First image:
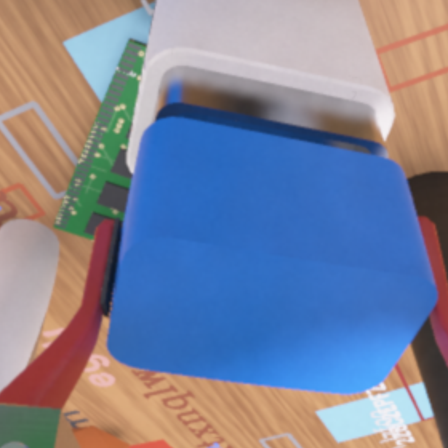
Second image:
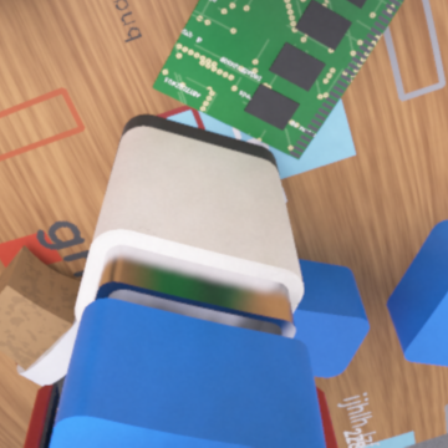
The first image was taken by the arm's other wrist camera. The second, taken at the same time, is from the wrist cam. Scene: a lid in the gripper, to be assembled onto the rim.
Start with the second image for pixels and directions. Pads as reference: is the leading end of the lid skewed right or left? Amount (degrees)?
2 degrees right
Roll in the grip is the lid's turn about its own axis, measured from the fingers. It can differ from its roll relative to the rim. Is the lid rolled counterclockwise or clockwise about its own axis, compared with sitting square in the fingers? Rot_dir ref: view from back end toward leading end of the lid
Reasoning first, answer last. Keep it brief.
Across its leading end, its midline runs from (74, 342) to (287, 387)
Square in the fingers, that would run from (73, 362) to (296, 369)
So it's rolled about 16° clockwise
Answer: Clockwise
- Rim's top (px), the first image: (260, 181)
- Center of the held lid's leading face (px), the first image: (261, 205)
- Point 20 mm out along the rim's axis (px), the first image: (264, 263)
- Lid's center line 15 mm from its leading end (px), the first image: (265, 270)
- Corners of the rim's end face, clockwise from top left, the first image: (159, 97), (394, 145), (344, 249), (134, 213)
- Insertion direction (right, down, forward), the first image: [-0.03, -0.62, 0.79]
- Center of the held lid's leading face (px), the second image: (184, 369)
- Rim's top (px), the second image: (185, 345)
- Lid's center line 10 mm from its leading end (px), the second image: (182, 408)
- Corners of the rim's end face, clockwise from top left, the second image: (100, 276), (301, 323), (254, 398), (77, 361)
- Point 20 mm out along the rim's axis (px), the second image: (182, 423)
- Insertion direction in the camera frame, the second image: [0.03, -0.44, 0.90]
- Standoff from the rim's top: 6.5 mm
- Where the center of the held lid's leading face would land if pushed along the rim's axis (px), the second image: (185, 345)
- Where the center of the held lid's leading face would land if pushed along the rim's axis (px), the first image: (260, 180)
